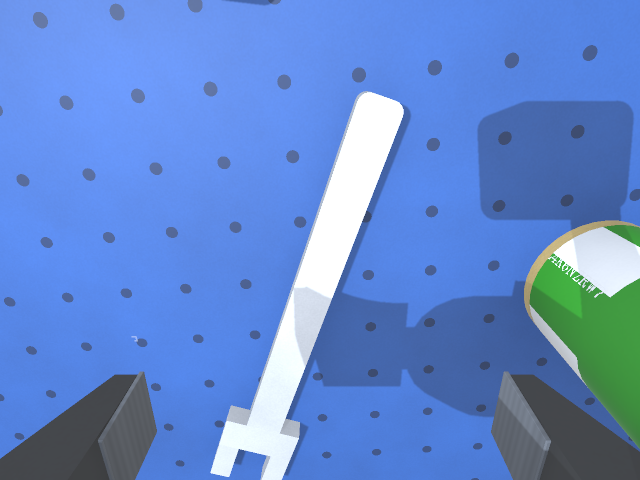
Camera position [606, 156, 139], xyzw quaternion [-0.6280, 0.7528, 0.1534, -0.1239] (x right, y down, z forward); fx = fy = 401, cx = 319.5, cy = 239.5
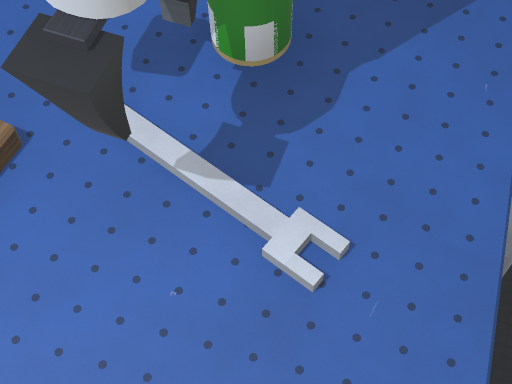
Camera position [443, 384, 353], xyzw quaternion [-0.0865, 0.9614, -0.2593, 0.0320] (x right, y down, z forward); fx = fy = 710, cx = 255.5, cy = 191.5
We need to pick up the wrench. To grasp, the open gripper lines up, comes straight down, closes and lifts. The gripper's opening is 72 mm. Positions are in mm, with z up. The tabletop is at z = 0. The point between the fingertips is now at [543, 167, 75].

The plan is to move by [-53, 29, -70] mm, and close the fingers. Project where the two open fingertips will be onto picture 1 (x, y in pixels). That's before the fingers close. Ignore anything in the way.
[195, 380] and [364, 380]

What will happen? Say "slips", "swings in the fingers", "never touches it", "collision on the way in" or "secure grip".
secure grip
